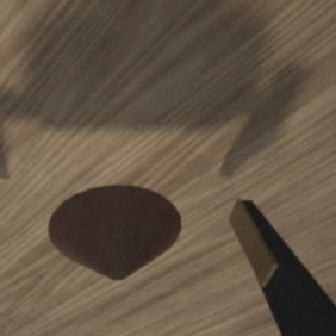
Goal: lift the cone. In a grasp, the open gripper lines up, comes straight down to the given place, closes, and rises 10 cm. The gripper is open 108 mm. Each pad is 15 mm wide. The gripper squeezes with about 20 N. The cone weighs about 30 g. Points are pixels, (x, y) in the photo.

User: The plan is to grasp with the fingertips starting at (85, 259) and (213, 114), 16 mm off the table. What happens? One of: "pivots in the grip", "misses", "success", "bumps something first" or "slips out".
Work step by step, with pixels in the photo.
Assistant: Way in: a finger hits the cone at (96, 270).
Answer: bumps something first
